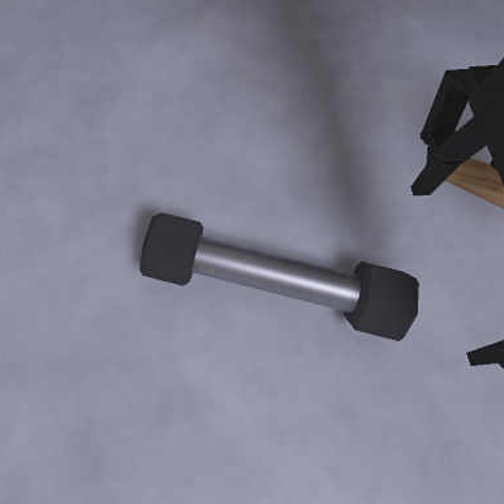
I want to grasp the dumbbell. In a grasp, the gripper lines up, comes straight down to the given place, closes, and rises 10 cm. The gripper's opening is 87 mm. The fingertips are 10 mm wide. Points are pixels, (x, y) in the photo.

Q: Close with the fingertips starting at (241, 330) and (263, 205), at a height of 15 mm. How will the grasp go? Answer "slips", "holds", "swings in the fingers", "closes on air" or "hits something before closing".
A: holds
